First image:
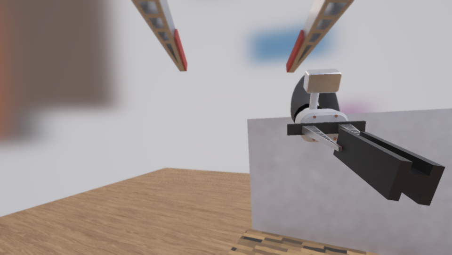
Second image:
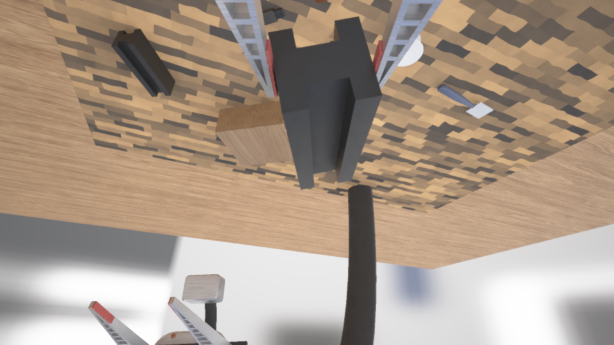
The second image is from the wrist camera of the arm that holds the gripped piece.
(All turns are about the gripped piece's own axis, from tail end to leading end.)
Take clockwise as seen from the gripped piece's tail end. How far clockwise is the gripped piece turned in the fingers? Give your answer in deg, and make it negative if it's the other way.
-11
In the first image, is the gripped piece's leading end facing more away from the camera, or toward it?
toward
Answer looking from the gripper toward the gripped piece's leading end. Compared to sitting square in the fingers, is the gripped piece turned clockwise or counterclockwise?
counterclockwise
